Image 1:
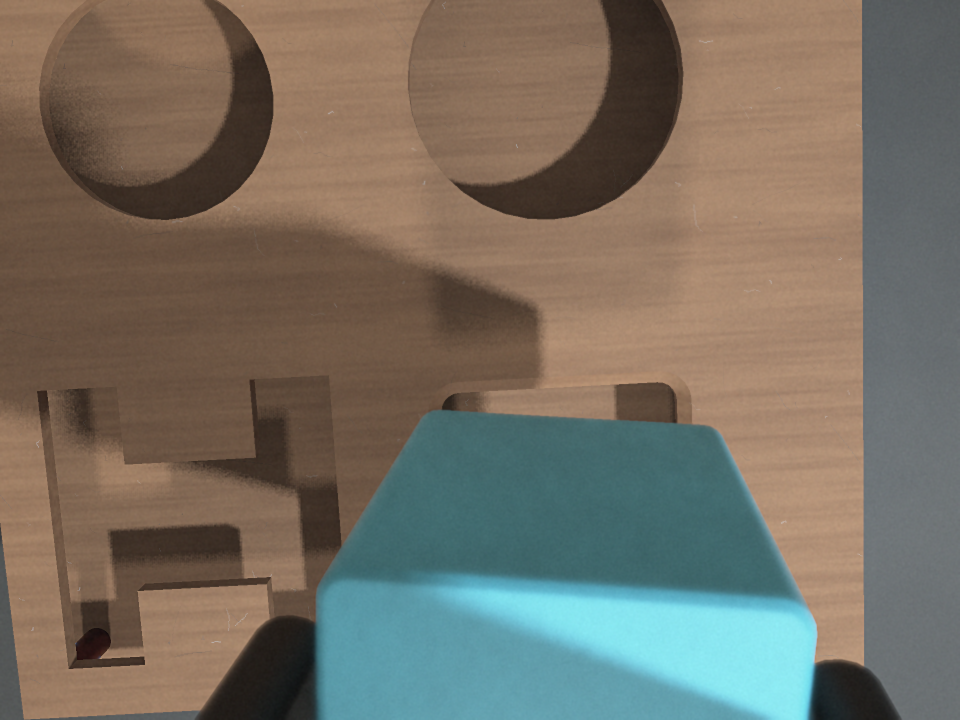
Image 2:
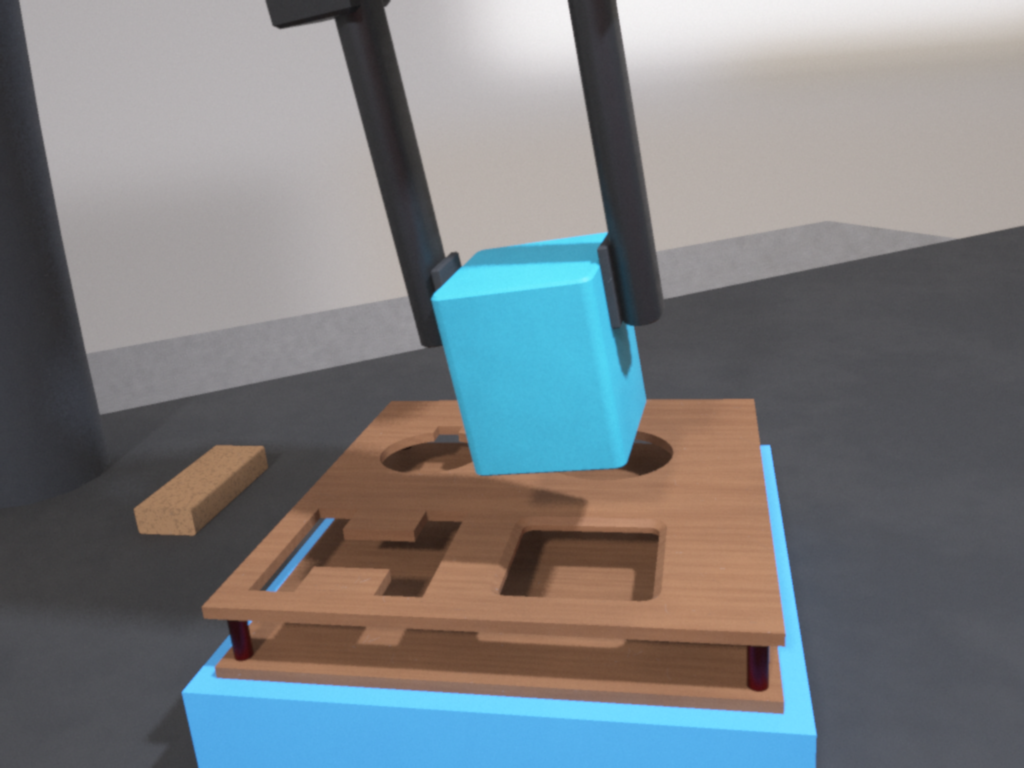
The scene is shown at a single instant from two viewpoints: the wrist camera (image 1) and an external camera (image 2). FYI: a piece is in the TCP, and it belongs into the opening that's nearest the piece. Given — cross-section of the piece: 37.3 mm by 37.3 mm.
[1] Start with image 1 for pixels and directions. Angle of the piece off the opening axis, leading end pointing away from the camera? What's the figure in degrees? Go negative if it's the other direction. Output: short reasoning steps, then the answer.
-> Leading end at (562, 557)
30 mm back along its center line: (555, 691)
If it were straight, that would be at (592, 664)
The difference has a component of 17.4 px further from the camera
At about 10.08 px/mm, that's 17.4 / 10.08 = 1.7 mm
Its rear end leans asin(1.7 / 30) = 3° that way, so its leading end points nearer to the camera
=> -3

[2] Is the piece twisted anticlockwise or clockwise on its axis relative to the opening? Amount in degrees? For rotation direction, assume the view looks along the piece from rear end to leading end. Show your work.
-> Across its leading end, its midline runs from (422, 547) to (706, 567)
Matched to the opening, that would run from (423, 558) to (707, 556)
So it's rolled about 5° clockwise
=> clockwise, 5°

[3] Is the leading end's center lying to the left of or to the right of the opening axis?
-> left

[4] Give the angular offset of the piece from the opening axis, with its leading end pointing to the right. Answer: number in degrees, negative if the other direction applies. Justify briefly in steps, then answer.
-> Leading end at (562, 557)
30 mm back along its center line: (555, 691)
If it were straight, that would be at (592, 664)
The difference has a component of 43.2 px to the left
At about 10.6 px/mm, that's 43.2 / 10.6 = 4.1 mm
Its rear end leans asin(4.1 / 30) = 8° that way, so its leading end points to the right
=> 8

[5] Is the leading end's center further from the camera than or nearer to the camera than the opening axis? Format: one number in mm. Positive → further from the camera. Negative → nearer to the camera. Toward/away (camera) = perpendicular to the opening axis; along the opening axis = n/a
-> -3.2

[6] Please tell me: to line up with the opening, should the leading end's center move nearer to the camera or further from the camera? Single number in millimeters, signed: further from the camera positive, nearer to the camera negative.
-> 3.2

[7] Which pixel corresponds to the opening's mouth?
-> (564, 505)

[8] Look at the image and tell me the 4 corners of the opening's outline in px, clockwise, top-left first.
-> (439, 395), (678, 382), (684, 611), (453, 624)

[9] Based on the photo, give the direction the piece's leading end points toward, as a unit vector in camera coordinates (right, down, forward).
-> [0.11, -0.21, 0.97]

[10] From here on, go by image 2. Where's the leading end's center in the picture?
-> (564, 436)

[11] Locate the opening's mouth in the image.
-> (582, 554)

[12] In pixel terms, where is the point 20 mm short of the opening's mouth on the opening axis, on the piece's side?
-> (578, 484)

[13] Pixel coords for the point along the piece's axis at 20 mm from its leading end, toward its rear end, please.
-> (549, 364)

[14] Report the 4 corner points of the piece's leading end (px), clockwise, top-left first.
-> (515, 410), (645, 400), (623, 468), (477, 476)

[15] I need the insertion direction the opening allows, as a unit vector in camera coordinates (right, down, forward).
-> [0.08, 0.95, 0.32]

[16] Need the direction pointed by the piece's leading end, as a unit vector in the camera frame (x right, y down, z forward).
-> [0.21, 0.90, 0.37]

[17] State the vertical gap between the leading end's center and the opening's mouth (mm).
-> 31.9 mm

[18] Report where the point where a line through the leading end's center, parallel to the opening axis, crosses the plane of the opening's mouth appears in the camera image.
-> (571, 549)

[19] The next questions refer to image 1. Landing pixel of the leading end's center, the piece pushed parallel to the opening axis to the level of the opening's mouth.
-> (544, 491)

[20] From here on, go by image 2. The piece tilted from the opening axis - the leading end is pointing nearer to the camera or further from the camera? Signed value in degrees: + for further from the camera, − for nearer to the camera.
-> 4
